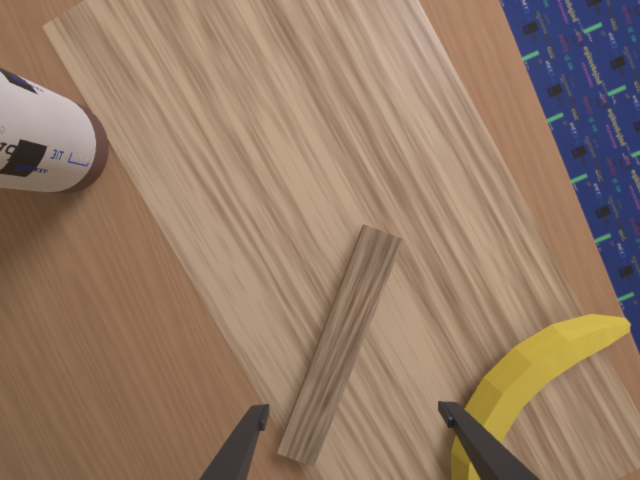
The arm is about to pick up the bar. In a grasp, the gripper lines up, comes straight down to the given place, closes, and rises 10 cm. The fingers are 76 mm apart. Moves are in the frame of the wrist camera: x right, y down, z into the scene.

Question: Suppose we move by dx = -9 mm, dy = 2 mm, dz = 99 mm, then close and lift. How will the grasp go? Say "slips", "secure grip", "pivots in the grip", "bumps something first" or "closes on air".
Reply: secure grip

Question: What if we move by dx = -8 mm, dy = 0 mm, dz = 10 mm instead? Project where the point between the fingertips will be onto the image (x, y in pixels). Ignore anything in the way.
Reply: (333, 396)

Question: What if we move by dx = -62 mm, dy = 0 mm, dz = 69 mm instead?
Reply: (247, 356)

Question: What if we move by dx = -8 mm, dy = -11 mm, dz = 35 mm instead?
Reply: (333, 357)

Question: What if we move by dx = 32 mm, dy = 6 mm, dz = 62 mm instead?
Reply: (395, 370)

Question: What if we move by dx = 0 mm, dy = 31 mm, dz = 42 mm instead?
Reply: (346, 426)

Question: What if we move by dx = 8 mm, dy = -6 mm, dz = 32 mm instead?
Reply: (361, 368)

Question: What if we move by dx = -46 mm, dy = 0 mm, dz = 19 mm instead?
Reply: (258, 389)

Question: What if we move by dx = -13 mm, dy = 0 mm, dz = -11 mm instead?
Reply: (325, 419)
